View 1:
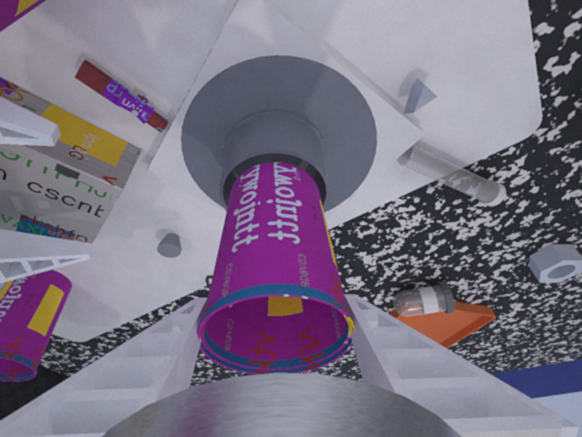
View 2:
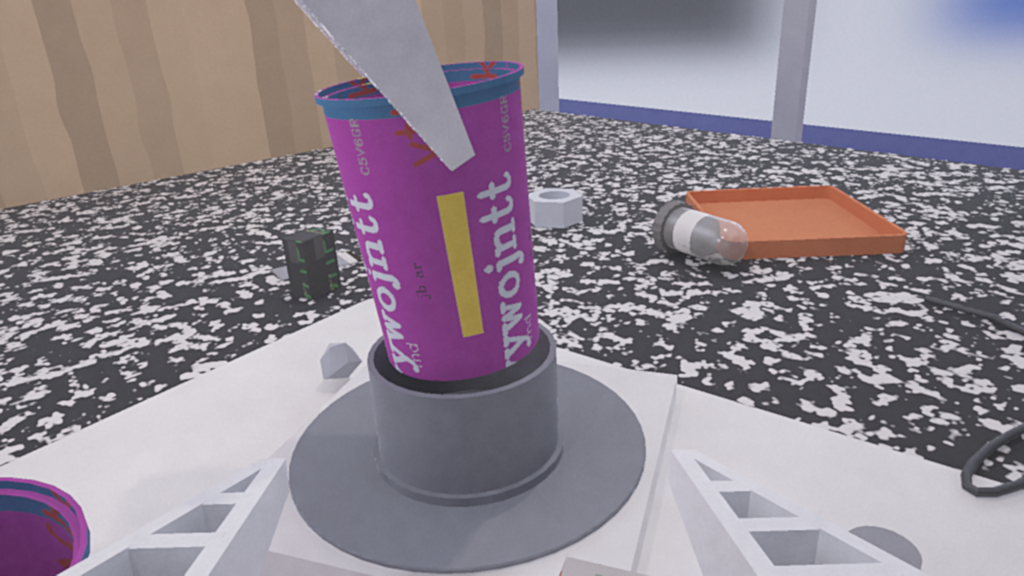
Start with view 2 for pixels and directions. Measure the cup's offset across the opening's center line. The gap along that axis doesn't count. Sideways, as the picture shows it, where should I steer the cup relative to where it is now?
Further left
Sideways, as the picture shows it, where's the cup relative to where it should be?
Too far right
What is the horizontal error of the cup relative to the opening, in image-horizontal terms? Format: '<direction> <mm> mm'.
right 1 mm
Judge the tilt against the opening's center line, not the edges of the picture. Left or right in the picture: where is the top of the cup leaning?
Left
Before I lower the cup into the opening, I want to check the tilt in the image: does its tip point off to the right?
Yes
